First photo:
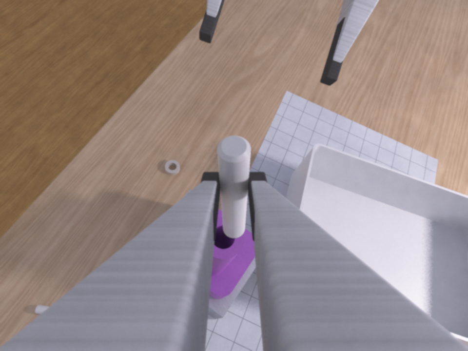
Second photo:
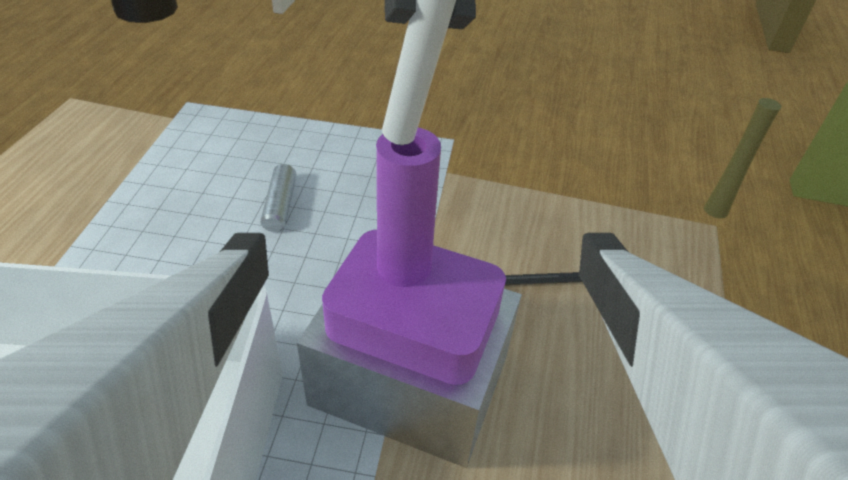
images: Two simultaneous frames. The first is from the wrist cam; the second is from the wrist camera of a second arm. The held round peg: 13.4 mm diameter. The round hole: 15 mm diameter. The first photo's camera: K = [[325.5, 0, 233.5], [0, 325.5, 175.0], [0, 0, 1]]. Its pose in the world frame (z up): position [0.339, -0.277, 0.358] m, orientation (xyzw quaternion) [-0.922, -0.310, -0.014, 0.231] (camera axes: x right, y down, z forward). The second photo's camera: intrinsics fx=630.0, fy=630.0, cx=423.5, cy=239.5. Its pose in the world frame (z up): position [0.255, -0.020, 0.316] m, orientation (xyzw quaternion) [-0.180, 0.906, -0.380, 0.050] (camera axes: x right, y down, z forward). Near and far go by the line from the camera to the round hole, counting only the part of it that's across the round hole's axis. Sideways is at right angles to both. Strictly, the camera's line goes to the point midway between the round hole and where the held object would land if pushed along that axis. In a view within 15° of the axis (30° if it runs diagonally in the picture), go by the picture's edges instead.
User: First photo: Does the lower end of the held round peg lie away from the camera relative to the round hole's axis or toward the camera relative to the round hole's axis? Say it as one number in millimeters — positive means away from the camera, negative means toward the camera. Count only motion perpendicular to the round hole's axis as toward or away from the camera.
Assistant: 5.7
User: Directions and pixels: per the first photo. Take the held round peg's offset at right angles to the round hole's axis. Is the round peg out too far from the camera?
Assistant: Yes
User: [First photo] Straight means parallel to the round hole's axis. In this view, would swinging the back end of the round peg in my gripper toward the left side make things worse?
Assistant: Yes
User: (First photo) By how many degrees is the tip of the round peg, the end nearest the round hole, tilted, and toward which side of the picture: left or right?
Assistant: 11.8° to the right
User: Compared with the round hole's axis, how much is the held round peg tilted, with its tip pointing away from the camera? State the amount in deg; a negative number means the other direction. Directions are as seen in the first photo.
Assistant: -1.3
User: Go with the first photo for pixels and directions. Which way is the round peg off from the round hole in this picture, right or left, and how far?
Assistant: Right, 3.1 mm
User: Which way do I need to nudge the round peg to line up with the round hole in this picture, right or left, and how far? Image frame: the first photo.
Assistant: Left, 3.1 mm
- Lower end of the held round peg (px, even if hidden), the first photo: (234, 228)
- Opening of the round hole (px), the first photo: (223, 237)
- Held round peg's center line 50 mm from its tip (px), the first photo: (234, 188)
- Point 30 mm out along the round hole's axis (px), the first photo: (230, 223)
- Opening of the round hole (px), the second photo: (408, 145)
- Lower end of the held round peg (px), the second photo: (397, 135)
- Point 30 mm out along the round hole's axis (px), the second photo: (411, 81)
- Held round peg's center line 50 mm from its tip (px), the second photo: (427, 26)
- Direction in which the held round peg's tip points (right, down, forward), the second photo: [-0.24, 0.63, 0.74]
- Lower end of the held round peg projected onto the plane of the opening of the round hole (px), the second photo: (397, 151)
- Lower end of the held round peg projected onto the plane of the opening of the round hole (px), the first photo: (231, 232)
